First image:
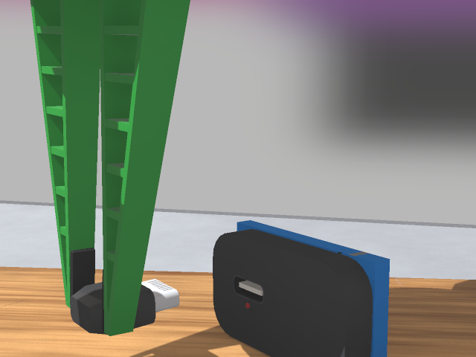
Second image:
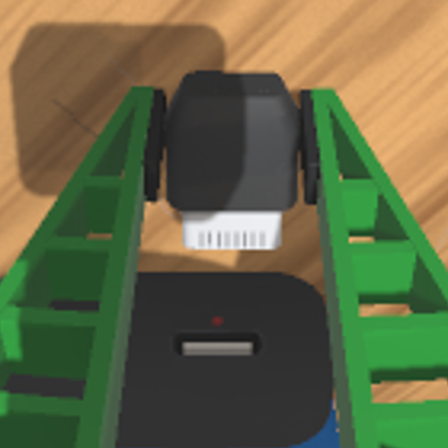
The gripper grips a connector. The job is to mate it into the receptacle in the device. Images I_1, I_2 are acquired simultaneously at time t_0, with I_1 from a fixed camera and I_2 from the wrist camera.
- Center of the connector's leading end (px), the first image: (166, 292)
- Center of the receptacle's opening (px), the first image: (248, 289)
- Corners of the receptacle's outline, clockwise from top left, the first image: (234, 275), (263, 286), (263, 304), (234, 292)
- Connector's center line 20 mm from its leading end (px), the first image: (111, 306)
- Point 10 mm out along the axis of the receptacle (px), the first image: (224, 294)
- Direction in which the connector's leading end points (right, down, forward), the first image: [0.80, -0.13, 0.58]
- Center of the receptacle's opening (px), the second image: (217, 343)
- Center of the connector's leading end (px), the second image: (231, 239)
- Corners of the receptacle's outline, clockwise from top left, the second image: (173, 332), (260, 331), (262, 354), (172, 355)
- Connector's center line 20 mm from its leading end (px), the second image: (232, 141)
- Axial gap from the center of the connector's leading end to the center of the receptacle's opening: 31.7 mm
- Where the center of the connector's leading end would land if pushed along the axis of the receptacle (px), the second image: (230, 359)
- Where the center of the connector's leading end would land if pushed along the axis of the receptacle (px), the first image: (244, 276)
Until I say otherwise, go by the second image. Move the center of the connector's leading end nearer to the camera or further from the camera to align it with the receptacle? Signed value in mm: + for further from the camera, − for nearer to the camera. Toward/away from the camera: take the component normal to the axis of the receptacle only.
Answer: 4.2
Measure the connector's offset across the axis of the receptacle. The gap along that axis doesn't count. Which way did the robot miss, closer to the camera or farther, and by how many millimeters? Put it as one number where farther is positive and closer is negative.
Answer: -4.2 mm
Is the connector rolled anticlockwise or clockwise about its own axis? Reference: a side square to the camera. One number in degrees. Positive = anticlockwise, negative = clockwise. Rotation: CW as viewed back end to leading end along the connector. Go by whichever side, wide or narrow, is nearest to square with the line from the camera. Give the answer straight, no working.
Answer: 0
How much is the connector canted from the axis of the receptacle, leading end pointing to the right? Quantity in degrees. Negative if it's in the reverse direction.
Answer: 0
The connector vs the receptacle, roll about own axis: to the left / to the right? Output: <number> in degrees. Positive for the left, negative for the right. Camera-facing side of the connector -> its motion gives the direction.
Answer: 2
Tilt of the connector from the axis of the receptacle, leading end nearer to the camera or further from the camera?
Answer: Nearer
